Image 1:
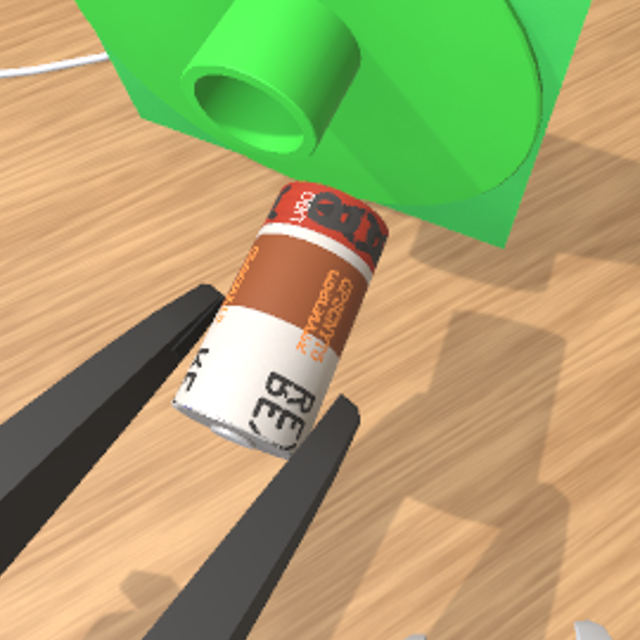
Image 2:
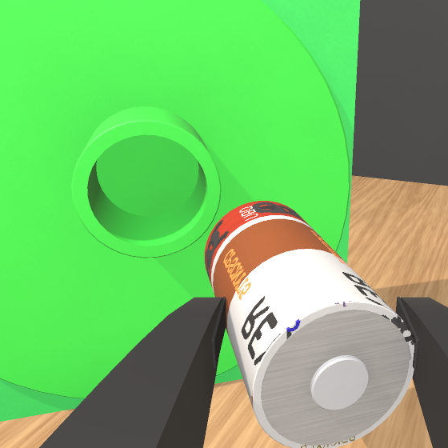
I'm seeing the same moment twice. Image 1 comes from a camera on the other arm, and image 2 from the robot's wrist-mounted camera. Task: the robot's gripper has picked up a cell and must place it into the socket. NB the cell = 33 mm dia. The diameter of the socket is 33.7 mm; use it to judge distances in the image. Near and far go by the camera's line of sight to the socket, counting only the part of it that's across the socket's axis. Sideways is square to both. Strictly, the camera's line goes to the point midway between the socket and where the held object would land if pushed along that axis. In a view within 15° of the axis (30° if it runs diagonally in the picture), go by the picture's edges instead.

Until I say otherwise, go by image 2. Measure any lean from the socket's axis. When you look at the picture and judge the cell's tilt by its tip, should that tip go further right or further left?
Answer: The tip should go further right.

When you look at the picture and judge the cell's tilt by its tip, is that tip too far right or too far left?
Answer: The tip is too far left.

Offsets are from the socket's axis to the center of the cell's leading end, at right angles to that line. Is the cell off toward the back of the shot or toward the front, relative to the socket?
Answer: Toward the back

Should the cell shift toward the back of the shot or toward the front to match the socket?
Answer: Toward the front

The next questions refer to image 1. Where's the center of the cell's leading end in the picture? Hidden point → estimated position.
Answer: [334, 213]

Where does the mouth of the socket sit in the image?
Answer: [248, 115]

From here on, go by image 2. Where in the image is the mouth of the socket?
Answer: [149, 192]

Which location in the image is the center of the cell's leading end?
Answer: [259, 252]

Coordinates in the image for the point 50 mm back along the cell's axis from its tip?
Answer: [317, 347]

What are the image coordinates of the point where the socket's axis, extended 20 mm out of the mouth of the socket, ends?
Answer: [150, 214]

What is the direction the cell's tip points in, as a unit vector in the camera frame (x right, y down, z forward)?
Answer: [-0.30, -0.33, 0.90]

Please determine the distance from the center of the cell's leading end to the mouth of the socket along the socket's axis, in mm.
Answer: 10.8 mm

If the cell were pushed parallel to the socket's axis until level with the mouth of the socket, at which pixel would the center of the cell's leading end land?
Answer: [252, 239]

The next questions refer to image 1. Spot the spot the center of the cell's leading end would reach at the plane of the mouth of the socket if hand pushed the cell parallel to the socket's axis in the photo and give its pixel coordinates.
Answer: [349, 182]
